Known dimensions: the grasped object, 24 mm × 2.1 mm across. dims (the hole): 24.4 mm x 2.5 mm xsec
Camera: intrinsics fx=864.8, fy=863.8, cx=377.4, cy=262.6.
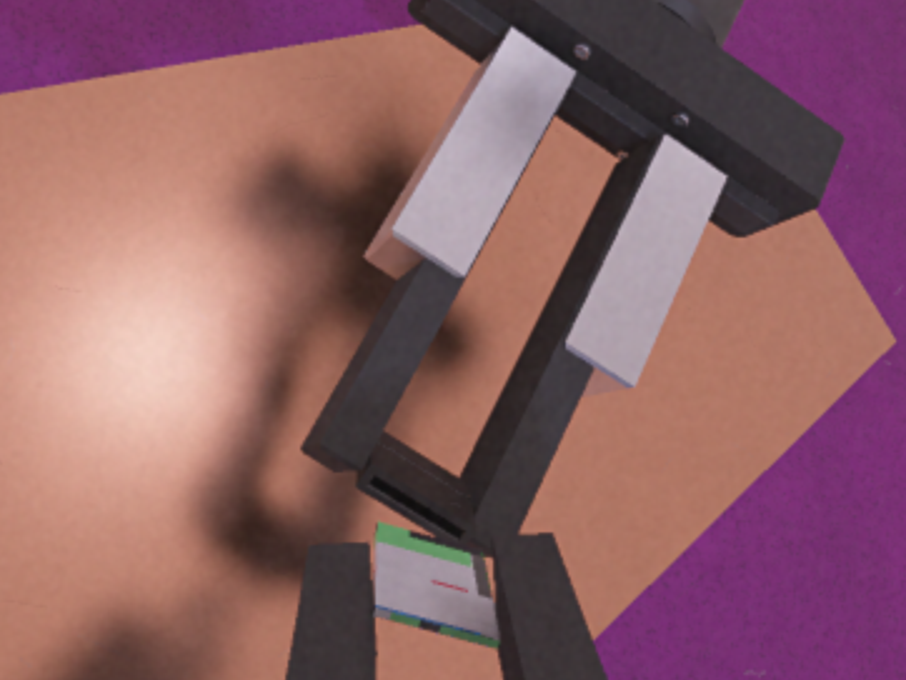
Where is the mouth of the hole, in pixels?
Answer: (416, 508)
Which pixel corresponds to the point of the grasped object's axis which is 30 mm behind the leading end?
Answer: (436, 622)
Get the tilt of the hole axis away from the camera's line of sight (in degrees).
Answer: 27°
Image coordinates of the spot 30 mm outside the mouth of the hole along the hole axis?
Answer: (422, 583)
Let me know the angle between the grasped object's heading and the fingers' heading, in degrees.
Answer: 0°
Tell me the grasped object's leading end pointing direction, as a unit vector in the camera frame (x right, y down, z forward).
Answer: [0.01, -0.19, 0.98]
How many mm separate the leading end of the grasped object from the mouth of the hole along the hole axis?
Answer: 6 mm
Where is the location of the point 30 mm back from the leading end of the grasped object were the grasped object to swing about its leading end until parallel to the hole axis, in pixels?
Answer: (437, 622)
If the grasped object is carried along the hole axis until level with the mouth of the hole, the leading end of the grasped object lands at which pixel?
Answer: (427, 525)
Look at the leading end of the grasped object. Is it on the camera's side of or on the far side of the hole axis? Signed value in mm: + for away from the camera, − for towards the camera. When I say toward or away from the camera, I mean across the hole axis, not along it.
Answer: 4
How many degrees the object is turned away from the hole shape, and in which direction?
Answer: 17° counterclockwise
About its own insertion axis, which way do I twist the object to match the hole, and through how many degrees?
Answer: Clockwise, through 17 degrees.
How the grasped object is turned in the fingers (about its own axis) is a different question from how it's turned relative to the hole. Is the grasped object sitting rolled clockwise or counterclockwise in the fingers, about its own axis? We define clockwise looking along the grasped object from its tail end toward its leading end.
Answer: Clockwise
